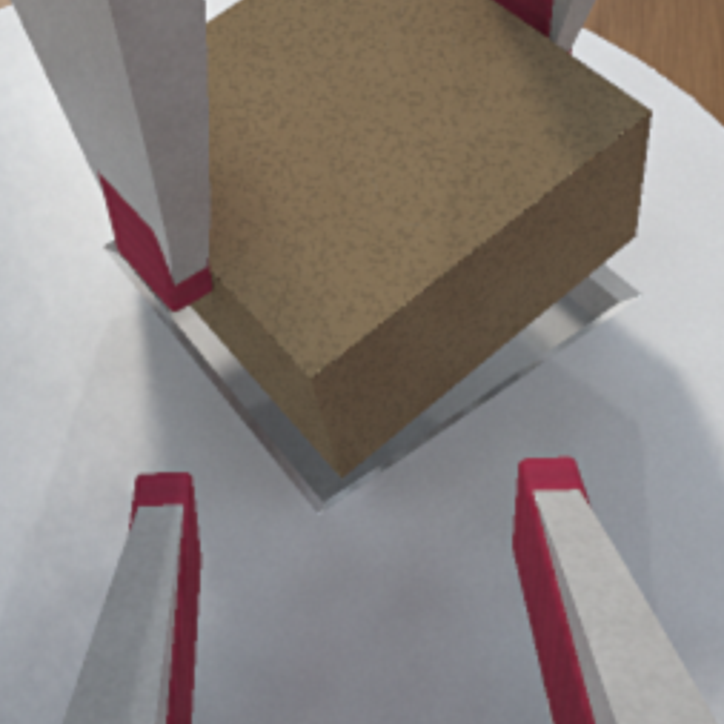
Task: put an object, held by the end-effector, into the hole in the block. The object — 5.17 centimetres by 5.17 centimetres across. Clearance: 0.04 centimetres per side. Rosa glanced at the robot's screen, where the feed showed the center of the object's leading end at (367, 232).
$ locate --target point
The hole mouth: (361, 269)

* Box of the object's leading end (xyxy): [121, 42, 636, 479]
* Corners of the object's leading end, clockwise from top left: (121, 228), (386, 42), (636, 236), (341, 479)
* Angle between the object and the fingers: 9 deg
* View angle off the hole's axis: 41 deg

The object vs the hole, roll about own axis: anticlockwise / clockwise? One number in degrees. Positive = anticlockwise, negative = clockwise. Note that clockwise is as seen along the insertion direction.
+2

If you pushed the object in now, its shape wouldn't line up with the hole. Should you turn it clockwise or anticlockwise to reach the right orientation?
Turn it clockwise.
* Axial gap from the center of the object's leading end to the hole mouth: 8.8 mm

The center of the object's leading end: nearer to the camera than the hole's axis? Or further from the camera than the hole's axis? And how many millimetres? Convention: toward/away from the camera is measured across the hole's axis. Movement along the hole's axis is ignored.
0.7 mm nearer

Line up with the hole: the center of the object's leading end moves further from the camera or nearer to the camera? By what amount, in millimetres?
0.7 mm further
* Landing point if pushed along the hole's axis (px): (368, 273)
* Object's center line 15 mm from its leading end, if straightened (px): (364, 156)

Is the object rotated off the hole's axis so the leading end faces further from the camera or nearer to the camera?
Further
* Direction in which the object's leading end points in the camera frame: [0.17, 0.61, 0.78]
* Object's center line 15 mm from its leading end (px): (355, 168)

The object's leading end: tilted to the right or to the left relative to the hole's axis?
Right

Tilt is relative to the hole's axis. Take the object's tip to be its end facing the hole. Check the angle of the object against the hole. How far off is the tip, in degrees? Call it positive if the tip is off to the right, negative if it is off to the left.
+5°

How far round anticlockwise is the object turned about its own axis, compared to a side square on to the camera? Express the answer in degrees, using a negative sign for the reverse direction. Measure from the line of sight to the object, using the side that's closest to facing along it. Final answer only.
+31
